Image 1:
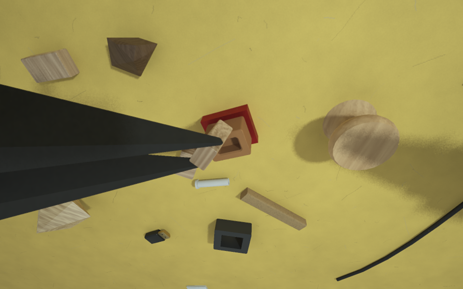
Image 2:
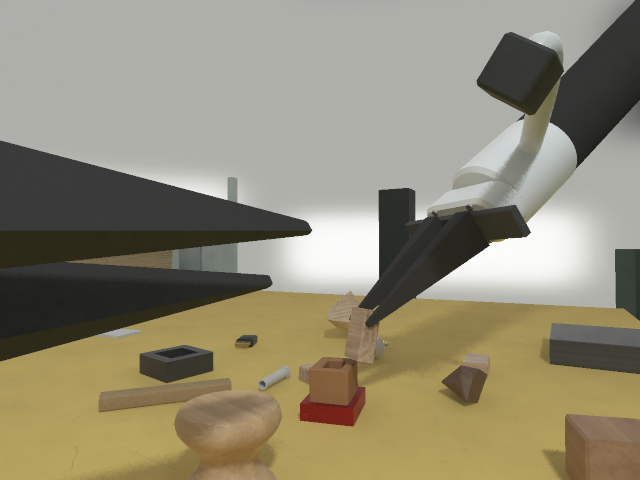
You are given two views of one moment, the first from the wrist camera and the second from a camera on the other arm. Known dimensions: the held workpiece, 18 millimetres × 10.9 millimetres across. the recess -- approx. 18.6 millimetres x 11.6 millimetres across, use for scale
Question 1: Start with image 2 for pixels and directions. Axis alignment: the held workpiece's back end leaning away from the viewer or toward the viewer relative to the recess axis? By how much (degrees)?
7° away
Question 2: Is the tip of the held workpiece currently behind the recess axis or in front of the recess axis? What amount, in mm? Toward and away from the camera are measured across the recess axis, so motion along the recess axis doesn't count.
4.1 mm in front
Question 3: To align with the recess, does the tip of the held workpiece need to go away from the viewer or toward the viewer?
away
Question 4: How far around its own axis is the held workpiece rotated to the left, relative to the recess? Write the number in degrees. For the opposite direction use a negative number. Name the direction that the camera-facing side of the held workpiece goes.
-40
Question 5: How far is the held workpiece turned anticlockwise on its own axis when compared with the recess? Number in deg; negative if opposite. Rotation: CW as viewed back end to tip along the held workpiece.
40
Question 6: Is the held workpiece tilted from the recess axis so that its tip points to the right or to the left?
left
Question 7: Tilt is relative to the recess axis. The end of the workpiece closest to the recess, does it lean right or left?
It leans left.
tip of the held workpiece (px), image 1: x=220, y=132
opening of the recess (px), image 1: x=227, y=146
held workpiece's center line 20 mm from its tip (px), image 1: x=209, y=147
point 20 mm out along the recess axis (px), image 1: x=223, y=164
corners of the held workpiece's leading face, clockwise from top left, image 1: x=219, y=118, x=233, y=128, x=220, y=145, x=207, y=136
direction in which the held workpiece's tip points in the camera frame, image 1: [0.29, -0.50, 0.81]
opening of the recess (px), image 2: x=334, y=363
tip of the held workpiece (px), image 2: x=358, y=359
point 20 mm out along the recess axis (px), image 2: x=334, y=330
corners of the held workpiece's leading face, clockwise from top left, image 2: x=343, y=355, x=358, y=357, x=374, y=363, x=357, y=361
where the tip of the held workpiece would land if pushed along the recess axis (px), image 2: x=358, y=365
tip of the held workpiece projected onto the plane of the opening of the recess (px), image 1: x=220, y=130
